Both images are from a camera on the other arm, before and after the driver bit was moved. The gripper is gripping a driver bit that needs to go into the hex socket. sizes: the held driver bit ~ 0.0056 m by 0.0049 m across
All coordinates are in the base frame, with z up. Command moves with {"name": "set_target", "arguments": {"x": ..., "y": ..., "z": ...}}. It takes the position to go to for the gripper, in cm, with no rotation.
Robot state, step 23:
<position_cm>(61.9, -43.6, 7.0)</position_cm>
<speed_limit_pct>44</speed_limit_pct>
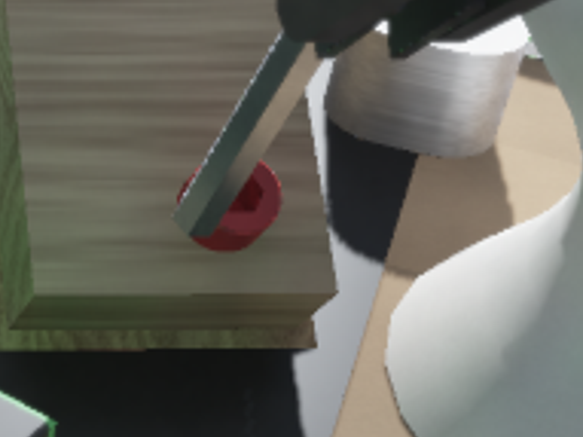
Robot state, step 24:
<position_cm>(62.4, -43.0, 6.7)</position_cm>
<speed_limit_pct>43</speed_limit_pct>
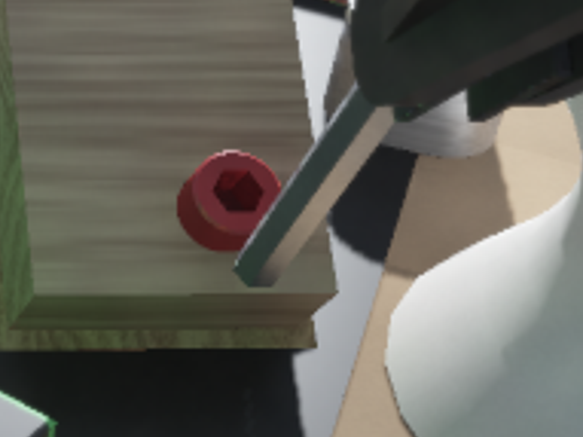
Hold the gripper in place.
{"name": "set_target", "arguments": {"x": 62.4, "y": -43.0, "z": 6.7}}

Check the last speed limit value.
43%

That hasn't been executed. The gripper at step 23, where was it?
(61.9, -43.6, 7.0)
